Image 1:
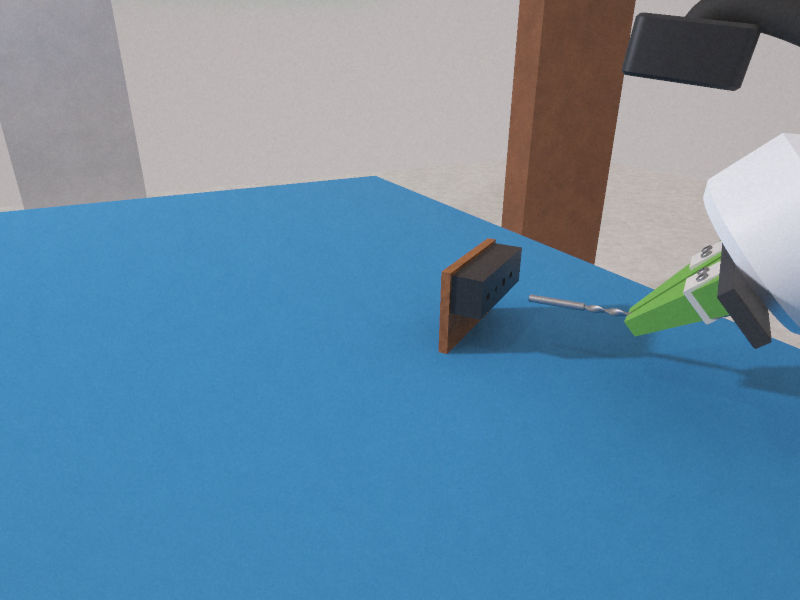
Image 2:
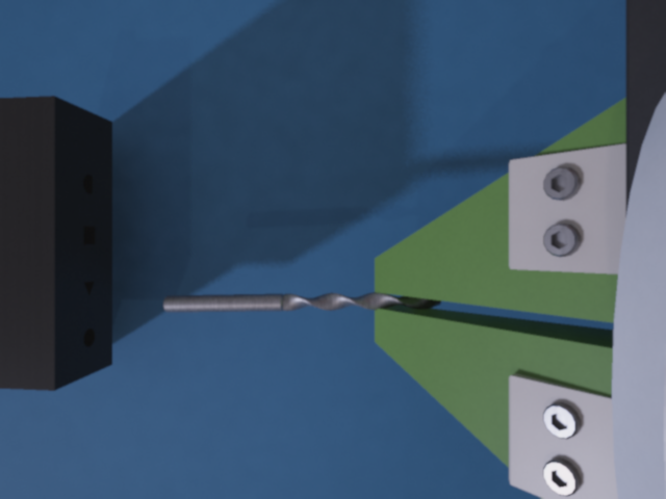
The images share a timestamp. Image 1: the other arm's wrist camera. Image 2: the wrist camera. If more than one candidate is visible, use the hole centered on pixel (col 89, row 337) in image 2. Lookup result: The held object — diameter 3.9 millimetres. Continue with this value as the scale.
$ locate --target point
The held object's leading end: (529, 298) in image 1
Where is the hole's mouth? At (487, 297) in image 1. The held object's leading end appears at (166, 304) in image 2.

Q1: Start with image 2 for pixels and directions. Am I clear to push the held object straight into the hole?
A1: Not yet. Move the held object 8 mm toward the bottom of the picture and 2 mm to the far side. Then slide it straight in.
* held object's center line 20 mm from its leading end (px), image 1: (568, 304)
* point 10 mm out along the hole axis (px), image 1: (506, 300)
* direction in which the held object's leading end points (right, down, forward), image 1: [-0.89, -0.17, 0.41]
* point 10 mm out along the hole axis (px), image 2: (129, 338)
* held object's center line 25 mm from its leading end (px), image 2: (272, 302)
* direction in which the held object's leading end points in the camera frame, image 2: [-0.99, 0.03, 0.14]
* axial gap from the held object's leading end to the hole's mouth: 19 mm
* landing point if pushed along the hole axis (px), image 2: (87, 302)
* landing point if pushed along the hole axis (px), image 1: (493, 290)
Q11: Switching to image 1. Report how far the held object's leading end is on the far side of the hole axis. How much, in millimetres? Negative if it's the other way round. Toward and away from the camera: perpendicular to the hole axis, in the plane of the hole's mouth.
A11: 7
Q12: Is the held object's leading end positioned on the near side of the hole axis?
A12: no
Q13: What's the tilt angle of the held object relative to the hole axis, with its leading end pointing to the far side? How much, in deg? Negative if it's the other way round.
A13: -1.2
